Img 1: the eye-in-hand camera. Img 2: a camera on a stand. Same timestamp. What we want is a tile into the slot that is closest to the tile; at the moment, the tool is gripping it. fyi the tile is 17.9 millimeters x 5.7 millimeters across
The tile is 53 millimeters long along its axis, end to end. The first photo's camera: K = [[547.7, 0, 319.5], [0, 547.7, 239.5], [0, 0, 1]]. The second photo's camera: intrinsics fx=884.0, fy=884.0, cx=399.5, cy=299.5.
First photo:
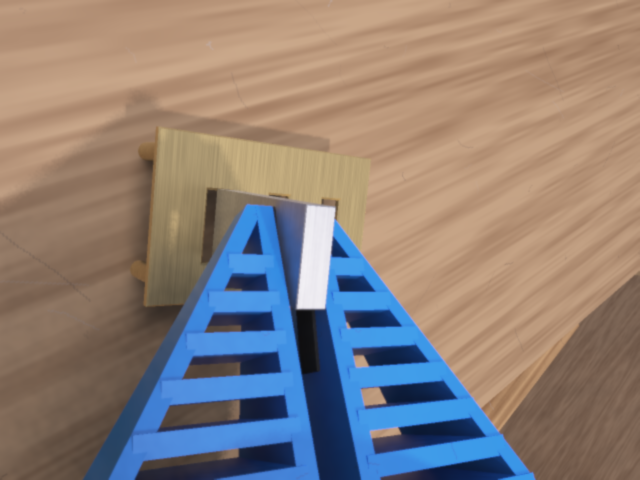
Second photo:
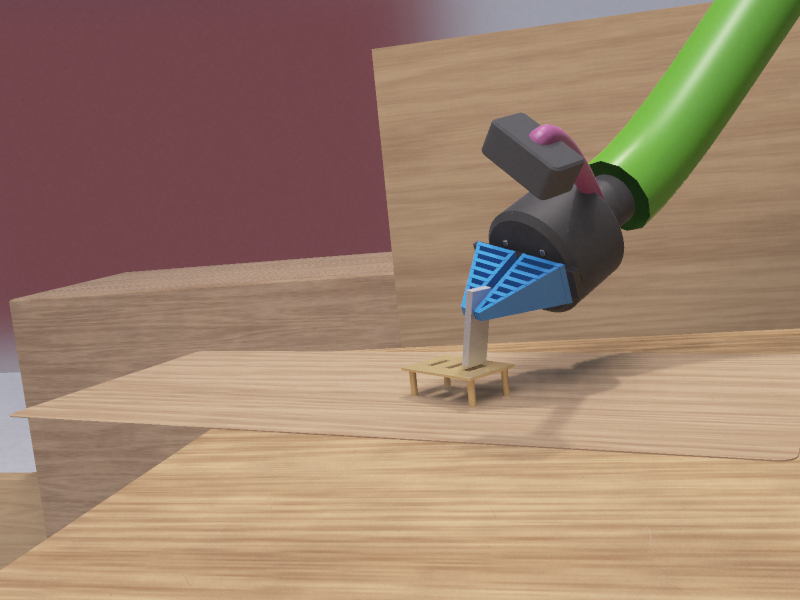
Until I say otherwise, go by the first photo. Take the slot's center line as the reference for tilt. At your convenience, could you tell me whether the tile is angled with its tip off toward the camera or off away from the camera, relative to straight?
Away

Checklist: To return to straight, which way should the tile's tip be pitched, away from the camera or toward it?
The tip should be pitched 11.5° toward the camera.
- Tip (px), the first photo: (225, 224)
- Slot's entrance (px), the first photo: (217, 227)
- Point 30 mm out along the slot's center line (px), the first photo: (282, 243)
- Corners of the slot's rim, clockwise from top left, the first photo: (208, 189), (231, 191), (225, 262), (202, 263)
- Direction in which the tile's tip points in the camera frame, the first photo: [-0.44, -0.13, 0.89]
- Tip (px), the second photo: (474, 363)
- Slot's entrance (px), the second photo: (476, 367)
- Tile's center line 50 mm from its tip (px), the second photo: (478, 293)
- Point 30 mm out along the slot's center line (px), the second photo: (472, 324)
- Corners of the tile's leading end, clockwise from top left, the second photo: (462, 365), (480, 359), (486, 362), (467, 367)
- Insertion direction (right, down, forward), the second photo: [0.10, 0.99, 0.14]
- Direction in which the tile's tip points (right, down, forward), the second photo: [-0.04, 0.96, 0.29]
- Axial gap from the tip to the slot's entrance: 3.1 mm
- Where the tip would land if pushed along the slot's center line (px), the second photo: (474, 367)
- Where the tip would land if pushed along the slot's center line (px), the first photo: (219, 223)

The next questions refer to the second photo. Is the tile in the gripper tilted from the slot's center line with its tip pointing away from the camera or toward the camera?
Away

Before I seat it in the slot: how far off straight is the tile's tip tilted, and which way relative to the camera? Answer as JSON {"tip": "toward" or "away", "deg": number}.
{"tip": "away", "deg": 8.4}
